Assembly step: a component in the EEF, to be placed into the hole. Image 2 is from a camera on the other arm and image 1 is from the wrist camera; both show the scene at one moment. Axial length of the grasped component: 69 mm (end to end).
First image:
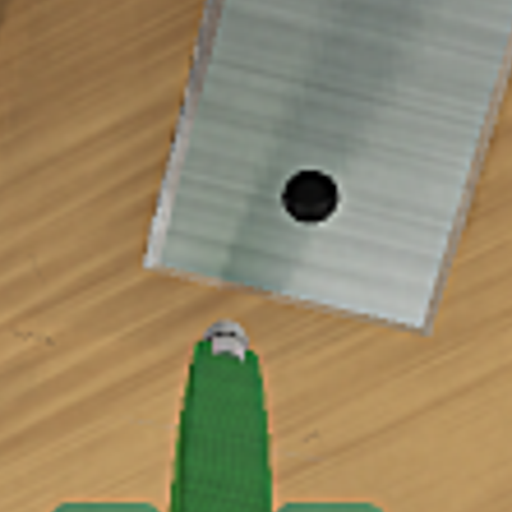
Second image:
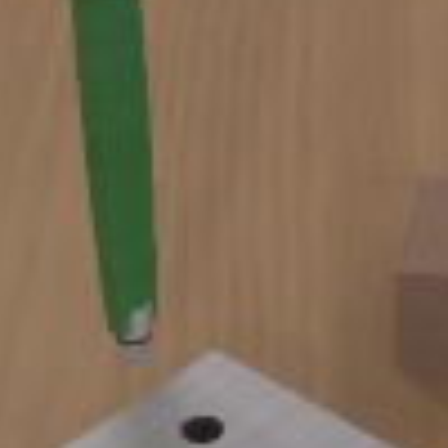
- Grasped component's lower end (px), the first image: (224, 342)
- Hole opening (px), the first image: (310, 197)
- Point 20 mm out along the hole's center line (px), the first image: (316, 273)
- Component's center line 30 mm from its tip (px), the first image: (221, 481)
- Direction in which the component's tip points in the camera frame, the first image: [0.01, -0.40, 0.92]
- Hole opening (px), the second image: (202, 429)
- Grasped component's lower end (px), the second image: (134, 356)
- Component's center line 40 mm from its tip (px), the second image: (109, 43)
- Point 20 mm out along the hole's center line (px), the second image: (192, 276)
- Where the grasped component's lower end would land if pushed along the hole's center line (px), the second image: (135, 360)
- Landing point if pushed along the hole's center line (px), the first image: (225, 340)
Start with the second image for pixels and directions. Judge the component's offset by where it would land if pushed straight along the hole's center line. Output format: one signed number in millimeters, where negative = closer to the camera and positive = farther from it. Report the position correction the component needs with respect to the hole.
-13
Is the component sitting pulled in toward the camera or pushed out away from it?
Pushed out away from the camera, 13 mm.
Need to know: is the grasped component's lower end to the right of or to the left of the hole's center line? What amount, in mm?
Left, 7 mm
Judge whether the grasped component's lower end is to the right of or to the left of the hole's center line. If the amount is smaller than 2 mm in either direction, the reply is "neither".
Left
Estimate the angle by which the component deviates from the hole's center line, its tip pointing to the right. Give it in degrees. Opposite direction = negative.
0
